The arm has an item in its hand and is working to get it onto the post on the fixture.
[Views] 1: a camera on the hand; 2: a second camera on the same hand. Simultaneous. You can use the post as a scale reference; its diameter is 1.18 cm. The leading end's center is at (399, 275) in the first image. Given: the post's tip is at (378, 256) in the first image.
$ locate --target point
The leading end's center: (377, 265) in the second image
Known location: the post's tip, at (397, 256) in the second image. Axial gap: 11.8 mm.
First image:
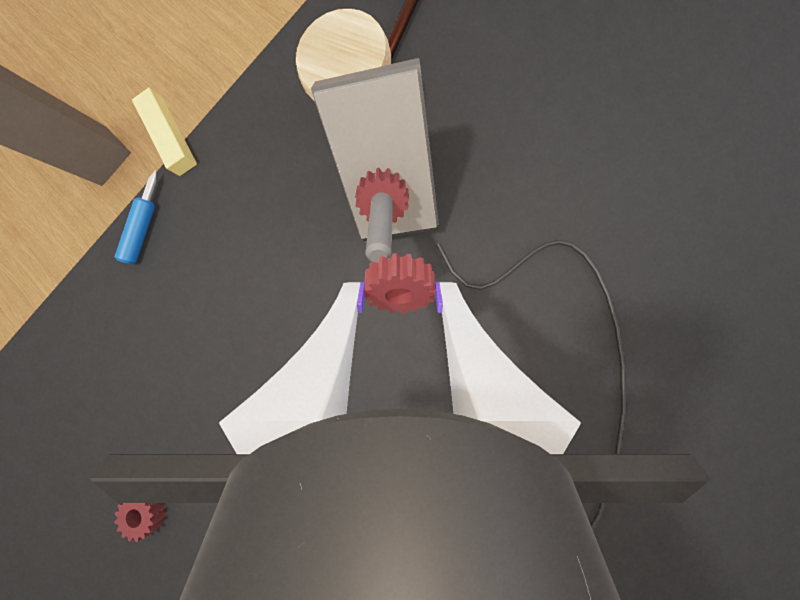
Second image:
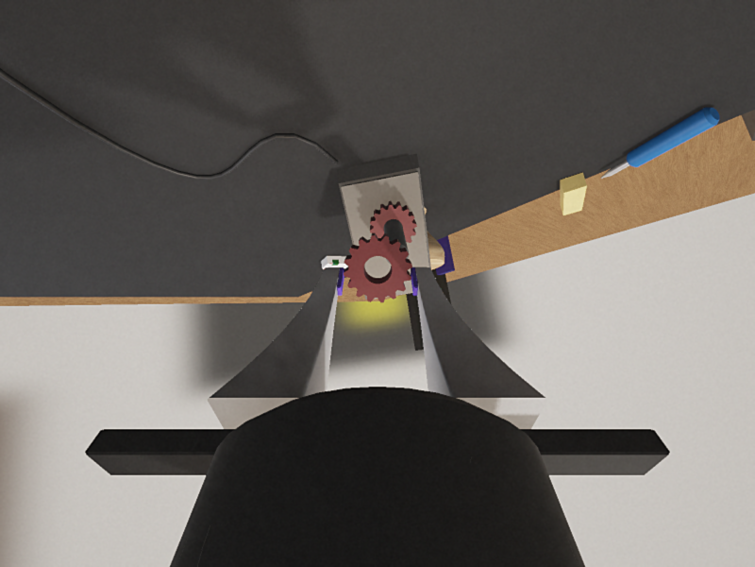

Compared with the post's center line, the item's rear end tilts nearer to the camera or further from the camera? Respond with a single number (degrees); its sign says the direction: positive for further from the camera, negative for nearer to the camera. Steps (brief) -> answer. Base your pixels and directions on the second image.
If it were straight, the item would be seen about 24° from end-on
It's seen about 12° from end-on
Its rear end leans 24 - 12 = 12° nearer to the camera, so its leading end points further from the camera
Answer: -12
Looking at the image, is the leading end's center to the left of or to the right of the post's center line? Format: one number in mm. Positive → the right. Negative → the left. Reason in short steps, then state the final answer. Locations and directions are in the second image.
Leading end at (377, 265), post at (397, 256)
Gap along the axis ≈ 11.8 mm
Pushed straight on, it lands at (377, 255)
Its miss has a component of 19.4 px to the left
Scale that way ≈ 2.04 px/mm
Offset = 19.4 / 2.04 = 9.5 mm
Answer: -9.5
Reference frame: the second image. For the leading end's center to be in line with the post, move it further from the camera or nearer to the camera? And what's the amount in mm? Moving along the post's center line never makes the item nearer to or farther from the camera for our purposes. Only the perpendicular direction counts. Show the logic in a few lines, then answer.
The second image: leading end at (377, 265), post at (397, 256)
The first image: leading end at (399, 275), post at (378, 256)
Let g be the gap along the axis, d the offset away from the second image's camera, and s the offset to the right in the second image
s ≈ -9.5 mm
In the second image it looks 2.5 mm out along the axis: 0.38 g + 0.92 d + 0.07 s = 2.5
In the first image it looks 7.2 mm out along the axis: 0.64 g - 0.76 d + 0.14 s = 7.2
Solving: g = 11.7 mm, d = -1.4 mm
Answer: 1.4 mm further
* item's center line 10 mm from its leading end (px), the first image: (399, 295)
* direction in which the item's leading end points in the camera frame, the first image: [0.00, -0.86, 0.51]
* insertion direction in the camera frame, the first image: [0.00, -0.73, 0.68]
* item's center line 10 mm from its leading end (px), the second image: (377, 269)
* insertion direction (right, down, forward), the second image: [0.00, -0.46, 0.89]
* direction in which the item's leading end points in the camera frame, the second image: [0.00, -0.26, 0.97]
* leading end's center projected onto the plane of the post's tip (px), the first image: (399, 257)
